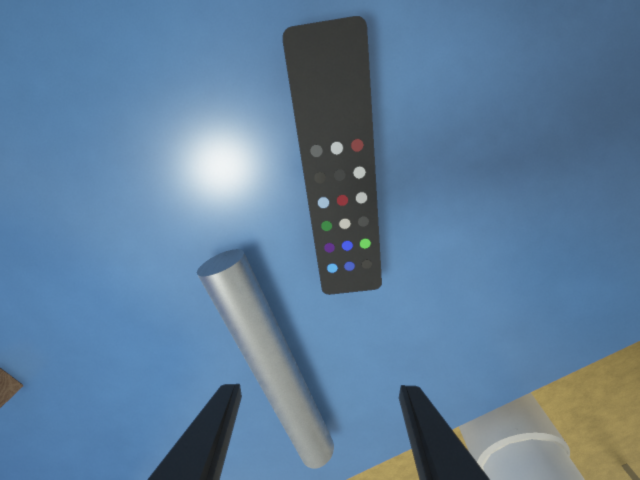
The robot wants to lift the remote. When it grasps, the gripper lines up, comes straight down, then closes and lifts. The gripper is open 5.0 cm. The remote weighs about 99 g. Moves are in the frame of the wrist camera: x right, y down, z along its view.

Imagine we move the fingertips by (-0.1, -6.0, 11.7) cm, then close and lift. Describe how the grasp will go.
A finger hits the remote on the way in.

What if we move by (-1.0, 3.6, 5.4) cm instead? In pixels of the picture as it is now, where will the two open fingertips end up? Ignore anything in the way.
(248, 409) and (349, 409)

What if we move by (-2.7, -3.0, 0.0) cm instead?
(155, 294) and (312, 296)

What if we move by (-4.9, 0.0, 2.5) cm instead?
(135, 358) and (260, 359)

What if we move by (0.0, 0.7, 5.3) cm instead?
(268, 351) and (371, 352)
